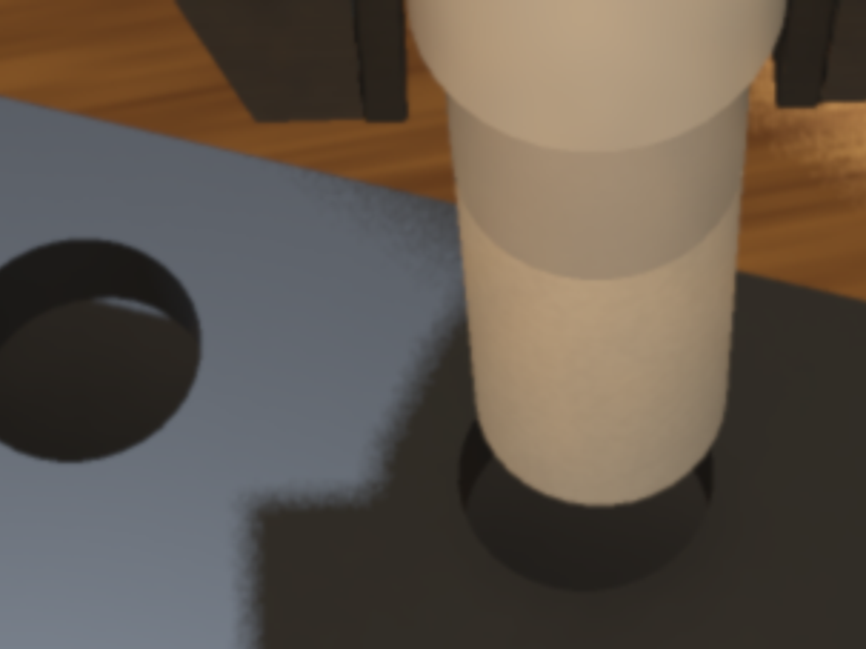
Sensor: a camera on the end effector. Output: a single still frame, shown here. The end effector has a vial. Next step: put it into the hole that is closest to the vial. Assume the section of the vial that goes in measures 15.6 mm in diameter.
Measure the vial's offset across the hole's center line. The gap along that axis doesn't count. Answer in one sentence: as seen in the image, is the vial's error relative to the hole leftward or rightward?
Its error is rightward.
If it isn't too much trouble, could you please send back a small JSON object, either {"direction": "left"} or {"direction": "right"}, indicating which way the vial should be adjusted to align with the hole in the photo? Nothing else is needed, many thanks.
{"direction": "left"}
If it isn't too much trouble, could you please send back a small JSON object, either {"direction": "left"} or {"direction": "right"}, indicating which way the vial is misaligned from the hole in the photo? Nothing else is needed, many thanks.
{"direction": "right"}
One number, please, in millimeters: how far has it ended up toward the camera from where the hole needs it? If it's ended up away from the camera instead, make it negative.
-2 mm
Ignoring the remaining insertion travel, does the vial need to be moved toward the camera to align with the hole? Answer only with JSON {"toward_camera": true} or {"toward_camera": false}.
{"toward_camera": true}
